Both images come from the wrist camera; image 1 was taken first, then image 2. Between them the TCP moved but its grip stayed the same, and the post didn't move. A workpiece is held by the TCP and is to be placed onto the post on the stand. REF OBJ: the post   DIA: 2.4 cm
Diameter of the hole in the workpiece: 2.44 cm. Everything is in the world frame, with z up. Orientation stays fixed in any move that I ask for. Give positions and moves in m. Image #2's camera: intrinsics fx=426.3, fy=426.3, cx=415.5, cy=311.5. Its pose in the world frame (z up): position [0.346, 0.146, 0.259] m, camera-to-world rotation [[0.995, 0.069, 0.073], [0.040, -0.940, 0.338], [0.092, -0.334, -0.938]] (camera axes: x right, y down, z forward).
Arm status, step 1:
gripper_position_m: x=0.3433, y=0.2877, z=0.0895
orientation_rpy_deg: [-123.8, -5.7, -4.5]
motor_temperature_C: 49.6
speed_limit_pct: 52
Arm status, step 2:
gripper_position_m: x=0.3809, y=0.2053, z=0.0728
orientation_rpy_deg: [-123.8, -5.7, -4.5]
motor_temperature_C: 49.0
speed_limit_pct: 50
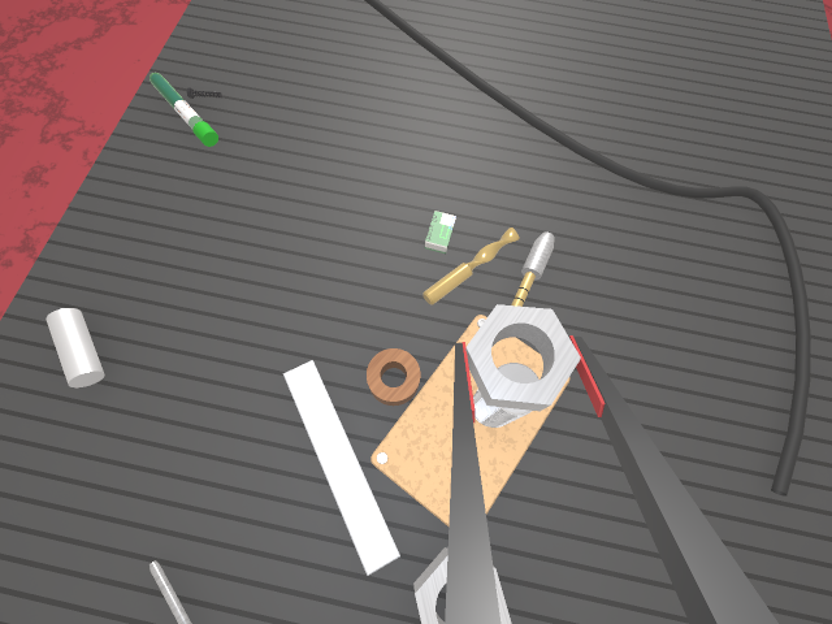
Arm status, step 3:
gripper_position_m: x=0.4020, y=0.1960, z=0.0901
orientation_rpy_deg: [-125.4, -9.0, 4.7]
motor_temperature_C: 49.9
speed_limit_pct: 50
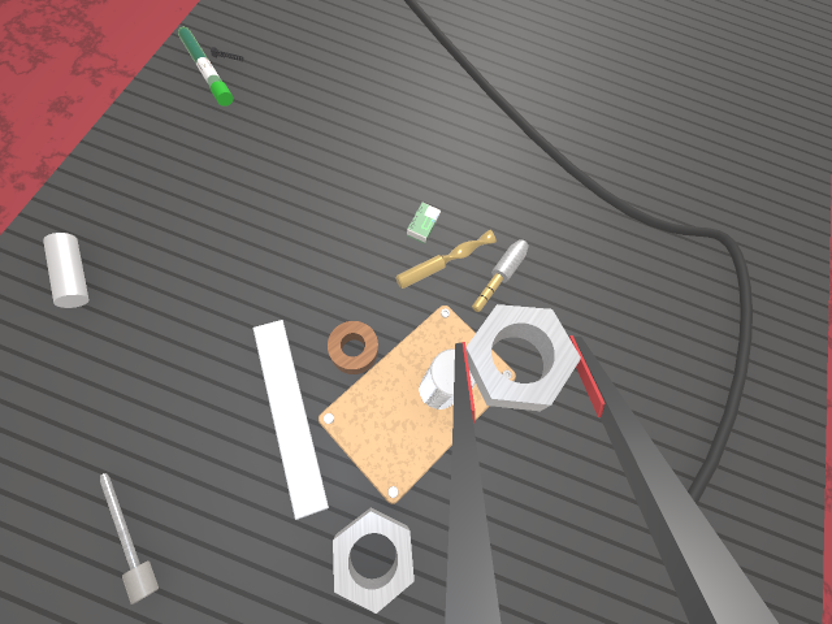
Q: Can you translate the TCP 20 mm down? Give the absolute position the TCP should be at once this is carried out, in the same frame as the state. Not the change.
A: x=0.4020, y=0.1960, z=0.0701

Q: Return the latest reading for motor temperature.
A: 49.9 C
